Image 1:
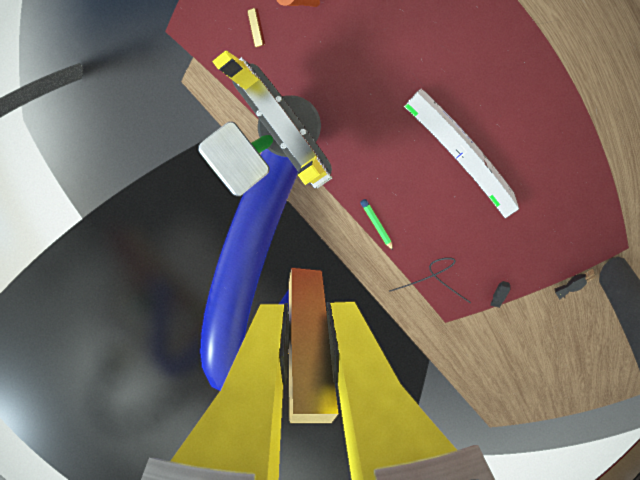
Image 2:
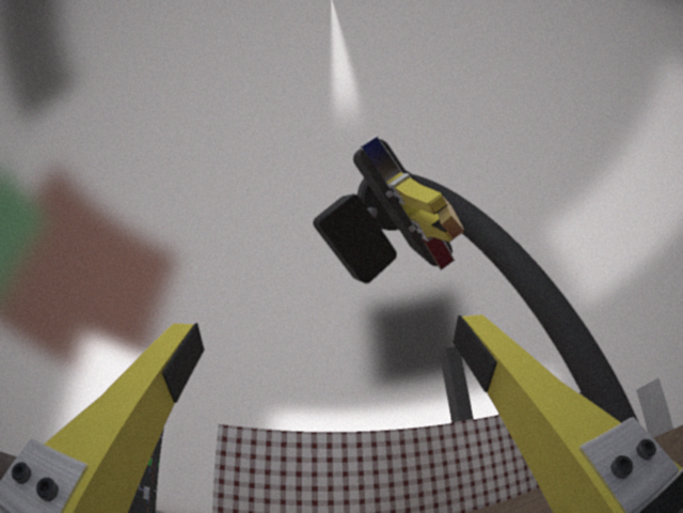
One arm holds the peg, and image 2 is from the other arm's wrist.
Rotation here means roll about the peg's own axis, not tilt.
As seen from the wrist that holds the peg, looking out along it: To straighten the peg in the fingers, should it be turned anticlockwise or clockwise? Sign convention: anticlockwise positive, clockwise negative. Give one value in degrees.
11

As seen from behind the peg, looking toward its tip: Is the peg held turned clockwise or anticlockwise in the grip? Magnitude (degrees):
11 degrees clockwise
